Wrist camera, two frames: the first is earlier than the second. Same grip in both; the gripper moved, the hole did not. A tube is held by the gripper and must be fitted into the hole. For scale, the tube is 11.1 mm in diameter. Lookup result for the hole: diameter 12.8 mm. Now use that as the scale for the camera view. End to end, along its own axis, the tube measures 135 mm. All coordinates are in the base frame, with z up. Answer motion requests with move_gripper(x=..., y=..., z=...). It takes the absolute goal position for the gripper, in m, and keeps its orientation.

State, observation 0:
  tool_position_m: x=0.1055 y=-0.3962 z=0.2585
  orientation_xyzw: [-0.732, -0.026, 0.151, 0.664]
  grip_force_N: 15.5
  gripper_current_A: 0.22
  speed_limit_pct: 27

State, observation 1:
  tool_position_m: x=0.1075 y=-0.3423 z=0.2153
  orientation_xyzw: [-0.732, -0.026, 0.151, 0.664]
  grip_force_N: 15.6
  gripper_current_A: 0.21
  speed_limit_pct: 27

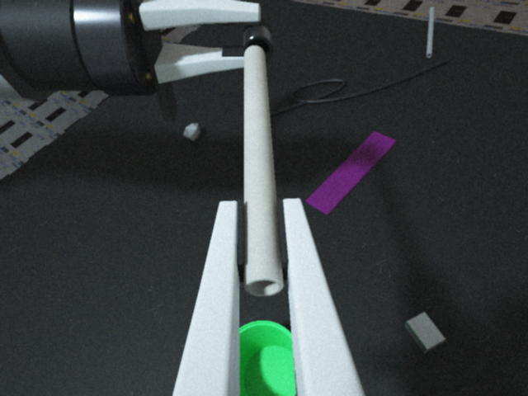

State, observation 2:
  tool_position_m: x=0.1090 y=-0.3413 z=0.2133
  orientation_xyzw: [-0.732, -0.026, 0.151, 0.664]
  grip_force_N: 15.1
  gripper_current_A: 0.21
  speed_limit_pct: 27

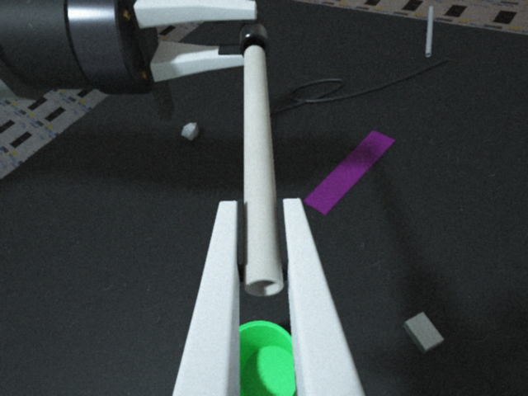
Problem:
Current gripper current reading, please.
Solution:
0.21 A
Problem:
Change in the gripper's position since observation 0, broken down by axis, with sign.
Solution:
x=0.0035 y=0.0549 z=-0.0452
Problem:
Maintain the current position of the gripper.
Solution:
move_gripper(x=0.1090, y=-0.3413, z=0.2133)
